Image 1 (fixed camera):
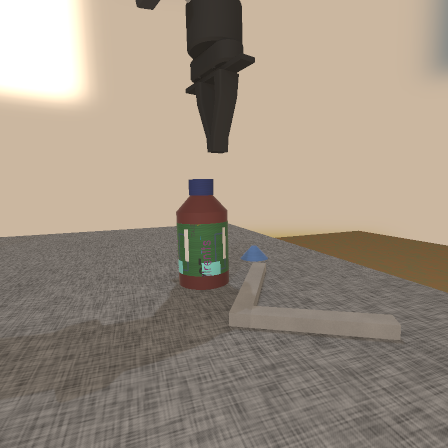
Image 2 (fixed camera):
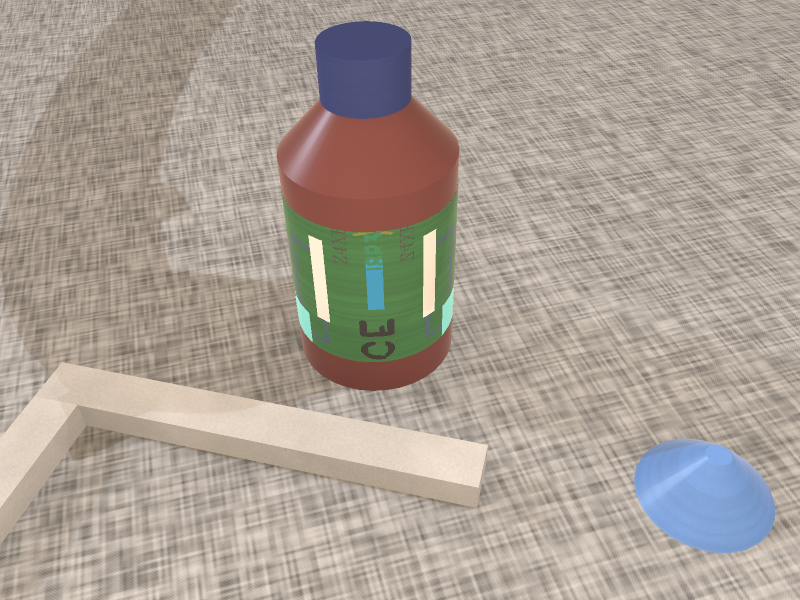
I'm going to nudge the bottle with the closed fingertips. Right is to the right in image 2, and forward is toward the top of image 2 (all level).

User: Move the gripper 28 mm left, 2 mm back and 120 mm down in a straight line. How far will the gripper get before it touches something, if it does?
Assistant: About 73 mm
